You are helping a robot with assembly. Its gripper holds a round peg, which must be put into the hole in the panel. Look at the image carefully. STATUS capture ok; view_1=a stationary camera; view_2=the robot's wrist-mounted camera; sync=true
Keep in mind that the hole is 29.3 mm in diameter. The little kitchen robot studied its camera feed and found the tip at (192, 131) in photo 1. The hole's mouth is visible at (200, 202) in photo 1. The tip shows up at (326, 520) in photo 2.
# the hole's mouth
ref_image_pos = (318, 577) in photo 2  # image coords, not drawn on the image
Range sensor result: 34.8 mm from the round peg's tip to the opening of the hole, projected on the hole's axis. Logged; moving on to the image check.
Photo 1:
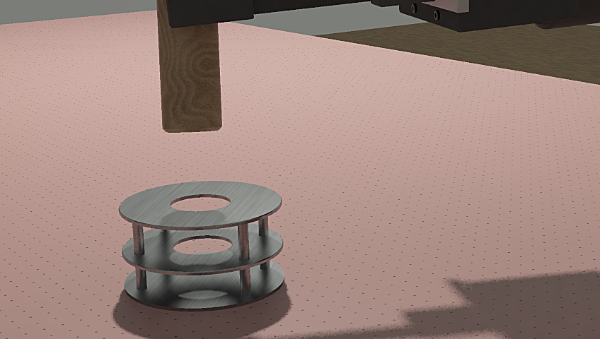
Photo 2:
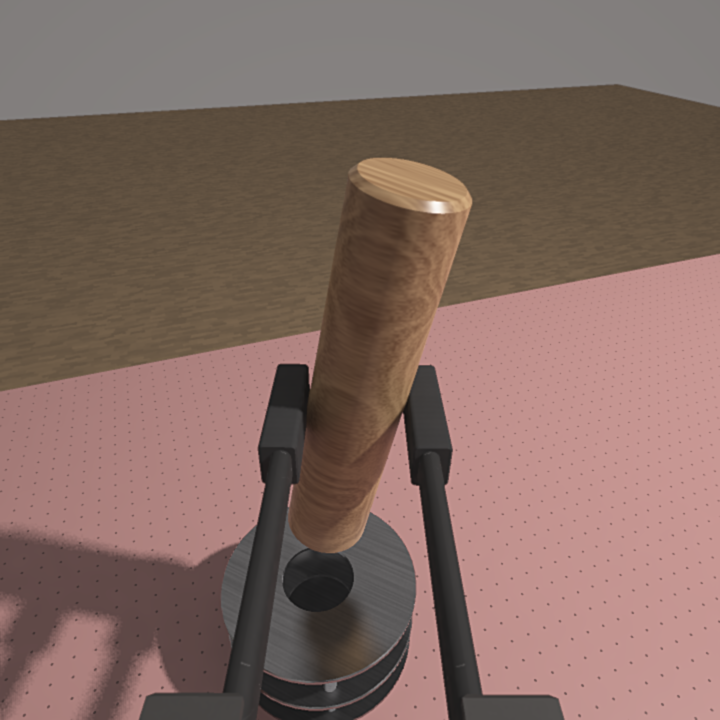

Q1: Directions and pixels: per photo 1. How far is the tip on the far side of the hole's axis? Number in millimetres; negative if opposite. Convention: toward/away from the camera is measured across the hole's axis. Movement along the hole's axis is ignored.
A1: 4

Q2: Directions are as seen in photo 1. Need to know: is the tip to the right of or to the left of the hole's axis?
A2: Left

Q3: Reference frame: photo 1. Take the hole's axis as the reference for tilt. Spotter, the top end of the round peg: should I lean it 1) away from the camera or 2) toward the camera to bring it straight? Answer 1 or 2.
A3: 2

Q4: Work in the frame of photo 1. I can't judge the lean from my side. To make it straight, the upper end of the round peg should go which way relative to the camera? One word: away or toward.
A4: toward
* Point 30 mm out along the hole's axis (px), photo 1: (197, 142)
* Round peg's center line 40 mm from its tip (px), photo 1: (188, 47)
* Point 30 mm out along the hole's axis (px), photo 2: (315, 531)
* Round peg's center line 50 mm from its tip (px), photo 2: (349, 426)
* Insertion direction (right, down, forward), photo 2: [-0.01, 0.81, 0.59]
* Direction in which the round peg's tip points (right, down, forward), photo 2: [-0.19, 0.78, 0.60]
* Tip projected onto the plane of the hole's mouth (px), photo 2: (328, 574)
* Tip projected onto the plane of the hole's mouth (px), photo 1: (196, 200)

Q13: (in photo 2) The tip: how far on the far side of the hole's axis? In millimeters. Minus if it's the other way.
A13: 1

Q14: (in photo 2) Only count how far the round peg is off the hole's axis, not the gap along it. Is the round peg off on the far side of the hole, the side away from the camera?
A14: Yes

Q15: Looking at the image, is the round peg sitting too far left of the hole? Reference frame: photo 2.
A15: No

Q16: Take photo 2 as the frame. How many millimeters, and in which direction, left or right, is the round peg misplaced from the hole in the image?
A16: 4 mm, right
